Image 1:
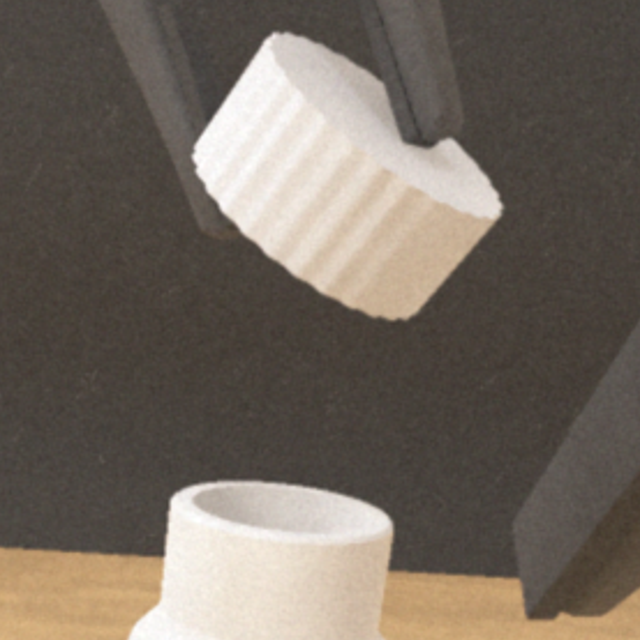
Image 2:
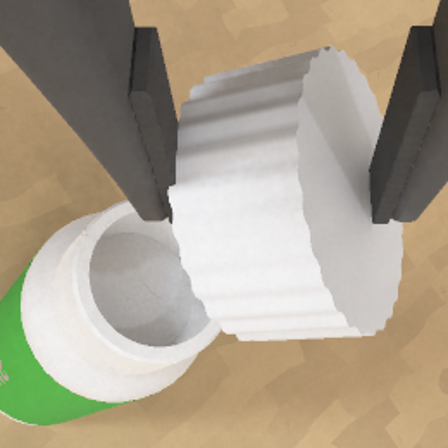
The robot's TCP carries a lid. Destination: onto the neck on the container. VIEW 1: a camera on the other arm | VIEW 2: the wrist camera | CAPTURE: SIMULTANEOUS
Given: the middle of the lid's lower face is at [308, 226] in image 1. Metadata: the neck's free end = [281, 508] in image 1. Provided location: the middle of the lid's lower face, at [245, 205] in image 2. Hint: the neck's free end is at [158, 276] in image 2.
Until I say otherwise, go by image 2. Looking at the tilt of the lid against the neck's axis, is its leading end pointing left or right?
left

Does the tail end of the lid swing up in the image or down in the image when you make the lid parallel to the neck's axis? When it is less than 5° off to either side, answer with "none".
none
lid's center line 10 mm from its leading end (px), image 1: [350, 171]
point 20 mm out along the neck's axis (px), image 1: [297, 381]
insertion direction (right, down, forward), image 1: [-0.08, 0.96, 0.28]
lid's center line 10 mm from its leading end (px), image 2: [304, 196]
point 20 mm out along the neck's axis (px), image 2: [196, 249]
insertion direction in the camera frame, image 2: [-0.45, 0.35, 0.82]
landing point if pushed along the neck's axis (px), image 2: [151, 273]
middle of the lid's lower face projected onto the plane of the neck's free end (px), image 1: [274, 505]
